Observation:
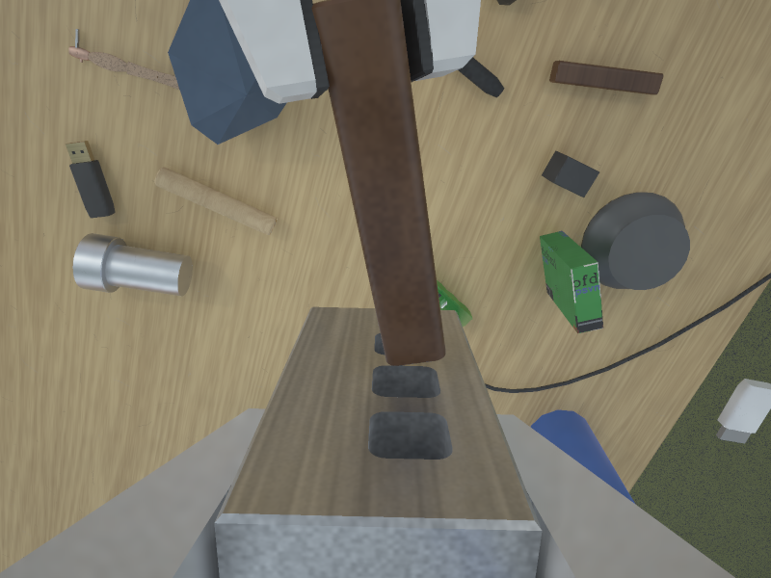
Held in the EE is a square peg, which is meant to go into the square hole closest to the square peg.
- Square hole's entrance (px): (405,380)
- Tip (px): (415,345)
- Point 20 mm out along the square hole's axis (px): (409,280)
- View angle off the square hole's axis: 62°
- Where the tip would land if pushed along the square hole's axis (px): (414,368)
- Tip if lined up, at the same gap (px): (406,357)
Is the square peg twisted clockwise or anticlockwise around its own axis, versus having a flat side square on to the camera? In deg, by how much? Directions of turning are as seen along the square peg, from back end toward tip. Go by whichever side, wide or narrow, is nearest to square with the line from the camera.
Clockwise, 3°
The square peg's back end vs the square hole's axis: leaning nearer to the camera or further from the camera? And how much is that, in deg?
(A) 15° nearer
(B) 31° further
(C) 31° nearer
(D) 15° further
A
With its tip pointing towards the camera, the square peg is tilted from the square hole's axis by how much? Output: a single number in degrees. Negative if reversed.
-15
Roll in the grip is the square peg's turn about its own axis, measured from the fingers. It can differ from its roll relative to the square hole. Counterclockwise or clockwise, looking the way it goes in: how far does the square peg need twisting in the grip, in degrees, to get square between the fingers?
counterclockwise, 17 degrees
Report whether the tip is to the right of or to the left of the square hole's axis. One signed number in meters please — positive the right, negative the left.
+0.002
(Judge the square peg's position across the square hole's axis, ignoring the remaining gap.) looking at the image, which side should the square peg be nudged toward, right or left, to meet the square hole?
left
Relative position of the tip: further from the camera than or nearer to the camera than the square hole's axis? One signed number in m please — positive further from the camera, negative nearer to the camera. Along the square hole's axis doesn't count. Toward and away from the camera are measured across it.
+0.005
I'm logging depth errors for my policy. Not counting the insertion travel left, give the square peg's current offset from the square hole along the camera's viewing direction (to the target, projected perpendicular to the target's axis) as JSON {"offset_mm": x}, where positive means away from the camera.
{"offset_mm": 5}
